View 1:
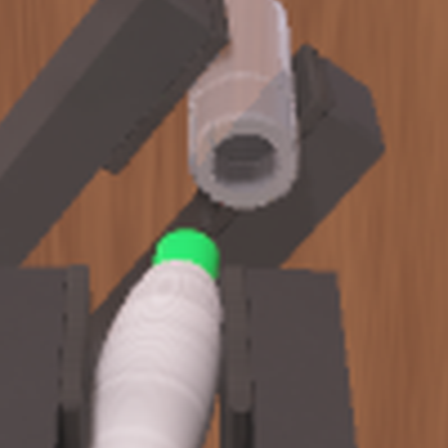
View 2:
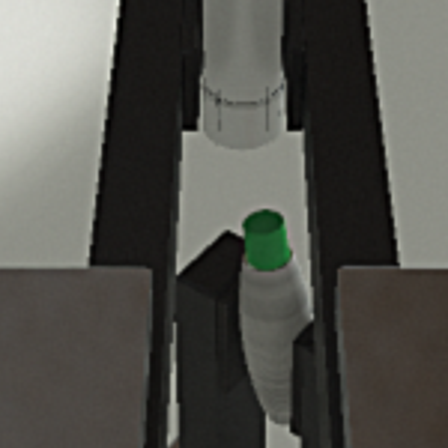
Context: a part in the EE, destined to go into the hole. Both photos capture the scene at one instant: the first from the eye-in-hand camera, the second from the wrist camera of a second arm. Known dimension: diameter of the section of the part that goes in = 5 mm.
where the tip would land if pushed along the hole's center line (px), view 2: [264, 152]
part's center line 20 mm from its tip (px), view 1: [150, 411]
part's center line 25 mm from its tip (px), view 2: [285, 382]
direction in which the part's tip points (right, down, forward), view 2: [-0.12, -0.87, -0.48]
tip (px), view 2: [263, 221]
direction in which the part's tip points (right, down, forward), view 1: [0.14, -0.61, 0.78]

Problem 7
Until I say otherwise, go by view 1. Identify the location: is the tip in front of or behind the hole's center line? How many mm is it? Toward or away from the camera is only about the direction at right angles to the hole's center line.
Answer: behind, 1.9 mm

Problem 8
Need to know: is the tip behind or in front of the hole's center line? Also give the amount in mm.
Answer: behind, 1.9 mm
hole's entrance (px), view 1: [244, 163]
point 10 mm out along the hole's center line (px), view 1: [248, 230]
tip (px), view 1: [188, 256]

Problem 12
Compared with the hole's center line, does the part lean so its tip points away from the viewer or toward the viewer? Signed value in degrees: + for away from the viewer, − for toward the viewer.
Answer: 1
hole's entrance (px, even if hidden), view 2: [242, 127]

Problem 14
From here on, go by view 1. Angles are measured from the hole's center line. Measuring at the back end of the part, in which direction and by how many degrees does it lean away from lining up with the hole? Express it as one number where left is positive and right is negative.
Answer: +8°

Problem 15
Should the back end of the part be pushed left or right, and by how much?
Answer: Right, 8°
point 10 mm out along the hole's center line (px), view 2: [242, 194]
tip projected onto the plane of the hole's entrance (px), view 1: [187, 185]

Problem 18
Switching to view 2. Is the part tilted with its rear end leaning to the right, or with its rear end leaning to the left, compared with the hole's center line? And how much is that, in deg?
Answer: right, 7°

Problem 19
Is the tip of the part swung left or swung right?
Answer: It's swung left.
